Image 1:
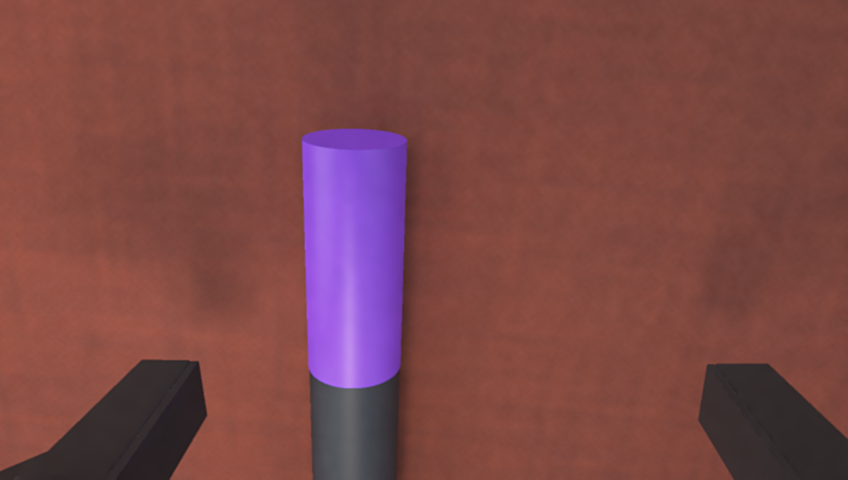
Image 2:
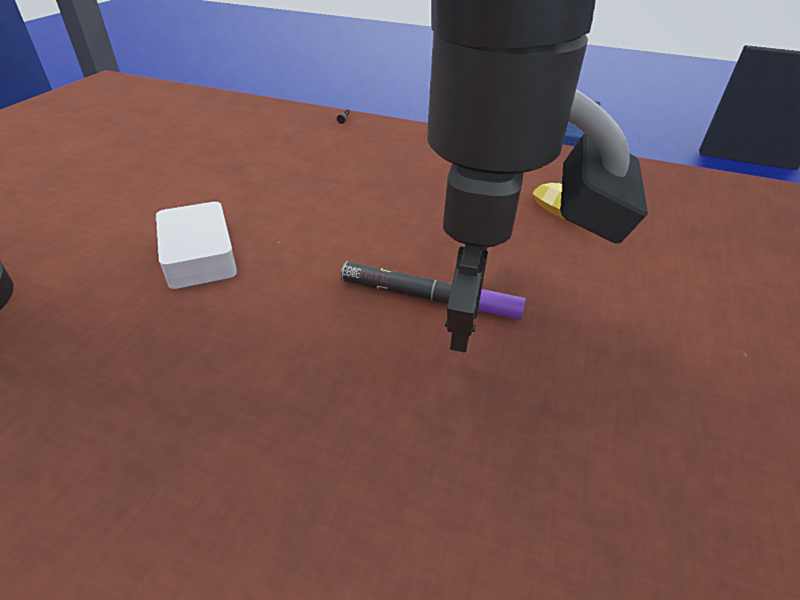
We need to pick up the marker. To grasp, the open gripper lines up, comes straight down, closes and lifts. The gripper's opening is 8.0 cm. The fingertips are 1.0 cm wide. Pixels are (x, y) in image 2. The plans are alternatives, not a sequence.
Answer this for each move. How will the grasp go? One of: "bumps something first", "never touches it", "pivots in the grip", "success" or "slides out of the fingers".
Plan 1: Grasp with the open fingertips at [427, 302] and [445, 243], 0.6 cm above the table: success
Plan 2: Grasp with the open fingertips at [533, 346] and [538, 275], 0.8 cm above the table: never touches it
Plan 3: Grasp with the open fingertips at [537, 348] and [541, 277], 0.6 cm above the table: never touches it
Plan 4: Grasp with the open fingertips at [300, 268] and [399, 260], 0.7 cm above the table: slides out of the fingers
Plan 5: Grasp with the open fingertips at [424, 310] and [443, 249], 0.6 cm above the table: success
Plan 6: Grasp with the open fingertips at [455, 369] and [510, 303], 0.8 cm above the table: bumps something first
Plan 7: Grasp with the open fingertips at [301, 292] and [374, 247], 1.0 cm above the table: slides out of the fingers
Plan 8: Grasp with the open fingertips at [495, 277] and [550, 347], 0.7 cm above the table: slides out of the fingers
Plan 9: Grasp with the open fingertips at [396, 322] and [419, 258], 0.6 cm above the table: success
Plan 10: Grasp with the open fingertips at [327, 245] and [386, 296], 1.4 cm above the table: slides out of the fingers
